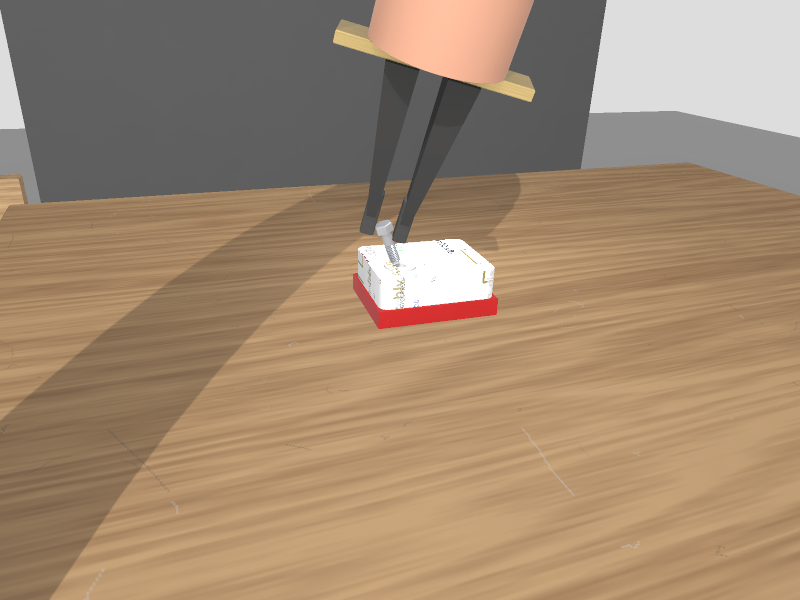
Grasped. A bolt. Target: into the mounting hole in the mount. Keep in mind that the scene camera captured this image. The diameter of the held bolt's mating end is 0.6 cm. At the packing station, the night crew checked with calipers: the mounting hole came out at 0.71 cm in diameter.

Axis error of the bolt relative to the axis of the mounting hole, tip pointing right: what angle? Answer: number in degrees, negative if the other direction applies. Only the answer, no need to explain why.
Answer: 19
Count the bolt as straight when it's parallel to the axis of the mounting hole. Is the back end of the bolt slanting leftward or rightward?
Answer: It slants leftward.
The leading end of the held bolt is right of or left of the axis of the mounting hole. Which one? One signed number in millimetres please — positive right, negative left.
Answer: -2.9
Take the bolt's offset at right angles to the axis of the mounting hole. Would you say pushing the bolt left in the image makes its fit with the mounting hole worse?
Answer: Yes
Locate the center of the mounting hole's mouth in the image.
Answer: (400, 264)
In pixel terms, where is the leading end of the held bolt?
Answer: (395, 260)
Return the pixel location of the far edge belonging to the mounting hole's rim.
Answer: (400, 261)
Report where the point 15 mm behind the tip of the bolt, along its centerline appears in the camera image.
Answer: (387, 237)
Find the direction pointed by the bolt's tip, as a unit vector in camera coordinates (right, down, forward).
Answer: [0.30, 0.83, 0.47]
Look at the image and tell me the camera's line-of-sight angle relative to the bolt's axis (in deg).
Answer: 66
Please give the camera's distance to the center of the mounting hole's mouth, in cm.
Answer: 36.2 cm
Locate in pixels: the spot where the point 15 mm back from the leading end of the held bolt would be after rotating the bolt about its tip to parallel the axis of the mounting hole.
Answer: (396, 235)
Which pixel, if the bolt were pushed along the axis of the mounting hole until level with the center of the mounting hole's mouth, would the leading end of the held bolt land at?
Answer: (395, 264)
